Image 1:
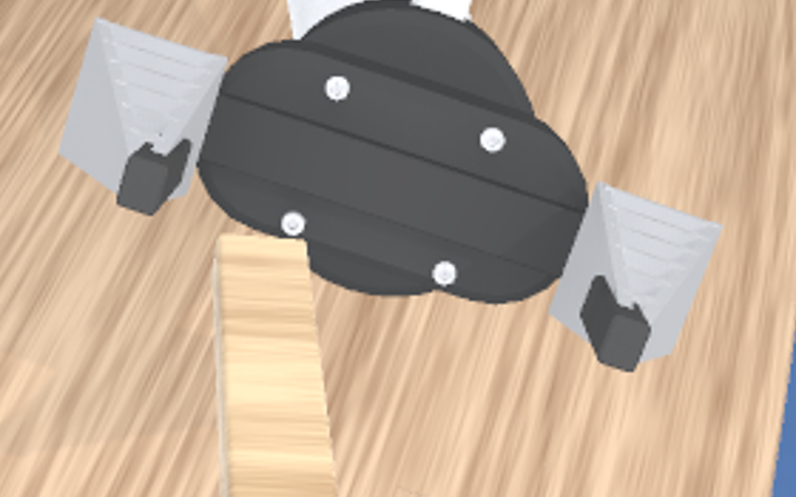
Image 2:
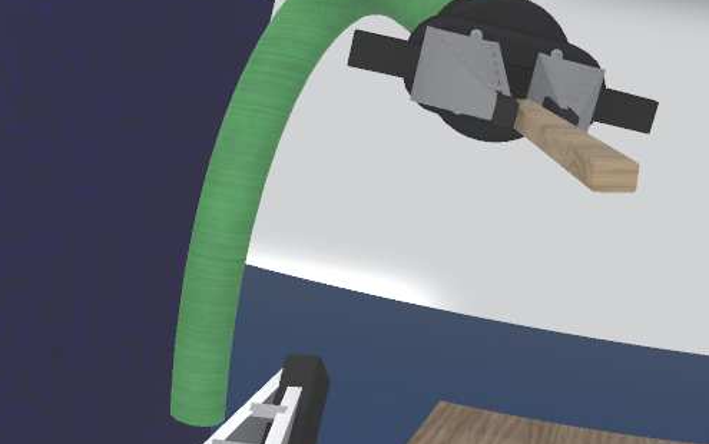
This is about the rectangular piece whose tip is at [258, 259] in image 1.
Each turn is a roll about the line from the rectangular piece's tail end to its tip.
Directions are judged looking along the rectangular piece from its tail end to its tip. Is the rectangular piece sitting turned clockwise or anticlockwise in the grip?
Clockwise
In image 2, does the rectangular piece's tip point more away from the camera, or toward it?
Toward
